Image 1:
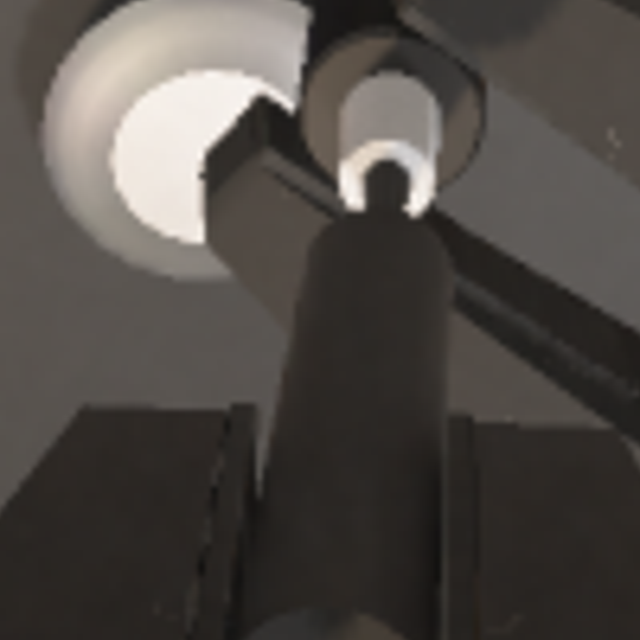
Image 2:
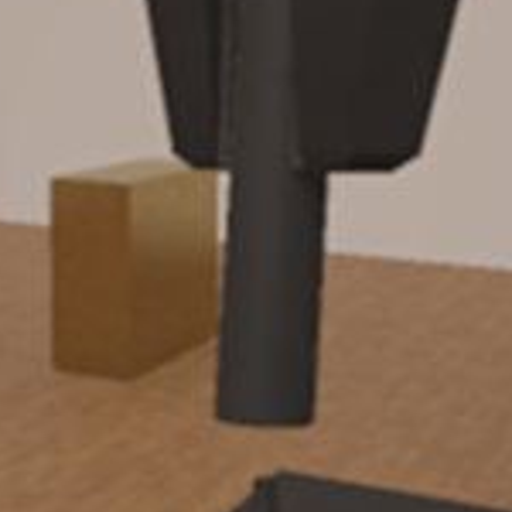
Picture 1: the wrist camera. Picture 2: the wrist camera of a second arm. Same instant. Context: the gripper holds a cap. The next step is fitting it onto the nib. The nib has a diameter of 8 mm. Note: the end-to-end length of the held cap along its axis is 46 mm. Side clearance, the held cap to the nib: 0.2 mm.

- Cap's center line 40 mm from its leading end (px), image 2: [287, 43]
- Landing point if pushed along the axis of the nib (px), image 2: [263, 479]
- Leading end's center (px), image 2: [264, 421]
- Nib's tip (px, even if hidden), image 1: [383, 230]

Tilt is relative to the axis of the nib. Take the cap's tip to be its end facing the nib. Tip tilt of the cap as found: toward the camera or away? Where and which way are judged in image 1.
As found, the tip is tilted 5° away from the camera.

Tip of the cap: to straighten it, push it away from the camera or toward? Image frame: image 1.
Toward
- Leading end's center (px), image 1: [378, 275]
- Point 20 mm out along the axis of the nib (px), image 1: [373, 395]
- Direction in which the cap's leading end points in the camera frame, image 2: [-0.06, 1.00, -0.07]
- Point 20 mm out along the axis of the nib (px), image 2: [266, 288]
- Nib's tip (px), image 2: [264, 479]
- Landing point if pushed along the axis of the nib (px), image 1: [380, 230]
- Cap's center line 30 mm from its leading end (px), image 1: [348, 522]

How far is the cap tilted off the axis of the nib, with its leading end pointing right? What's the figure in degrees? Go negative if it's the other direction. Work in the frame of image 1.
1

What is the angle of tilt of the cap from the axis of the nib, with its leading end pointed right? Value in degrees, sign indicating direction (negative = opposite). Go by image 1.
1

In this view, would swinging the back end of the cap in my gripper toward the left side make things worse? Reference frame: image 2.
No
